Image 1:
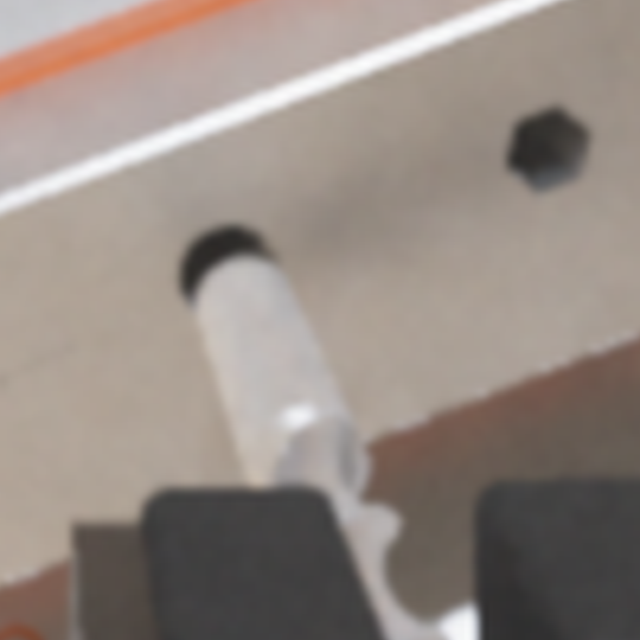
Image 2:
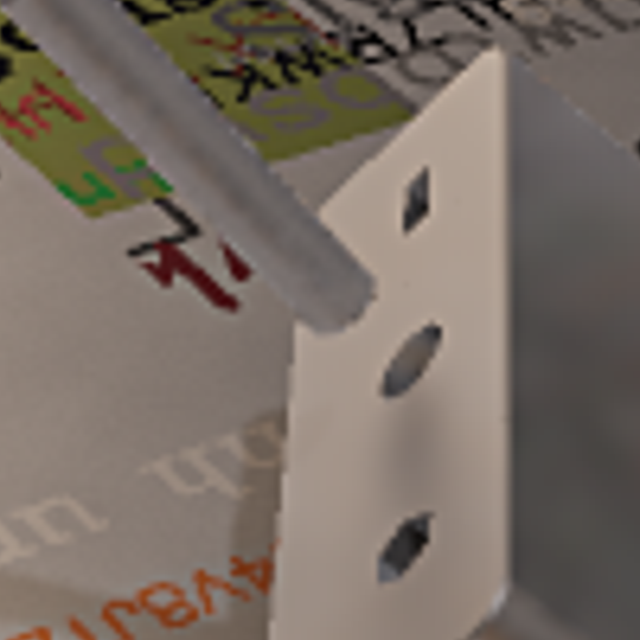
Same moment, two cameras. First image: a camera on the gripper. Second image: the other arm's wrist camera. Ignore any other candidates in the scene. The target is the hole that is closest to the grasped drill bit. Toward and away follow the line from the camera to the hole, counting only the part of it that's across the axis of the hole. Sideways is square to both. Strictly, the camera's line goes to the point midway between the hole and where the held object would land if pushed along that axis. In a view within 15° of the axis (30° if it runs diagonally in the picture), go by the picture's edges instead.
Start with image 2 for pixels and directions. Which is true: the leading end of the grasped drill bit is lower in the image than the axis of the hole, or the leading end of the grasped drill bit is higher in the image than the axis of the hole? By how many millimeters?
higher, 0.3 mm

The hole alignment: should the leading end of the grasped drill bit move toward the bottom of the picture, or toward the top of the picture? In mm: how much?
down, 0.3 mm

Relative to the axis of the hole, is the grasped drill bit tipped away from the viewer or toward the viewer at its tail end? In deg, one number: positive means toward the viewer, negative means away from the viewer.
1

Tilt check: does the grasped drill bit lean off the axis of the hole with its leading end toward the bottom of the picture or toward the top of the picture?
down
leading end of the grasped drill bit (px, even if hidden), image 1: [245, 304]
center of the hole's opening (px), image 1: [228, 273]
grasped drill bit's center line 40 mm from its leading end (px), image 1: [303, 457]
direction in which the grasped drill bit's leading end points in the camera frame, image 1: [-0.07, -0.15, 0.99]
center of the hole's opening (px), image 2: [410, 362]
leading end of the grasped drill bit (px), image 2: [349, 311]
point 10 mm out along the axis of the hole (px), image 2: [328, 299]
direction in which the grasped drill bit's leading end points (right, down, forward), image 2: [0.64, 0.61, 0.46]
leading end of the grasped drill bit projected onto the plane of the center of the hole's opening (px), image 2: [413, 359]
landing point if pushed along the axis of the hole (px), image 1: [227, 270]
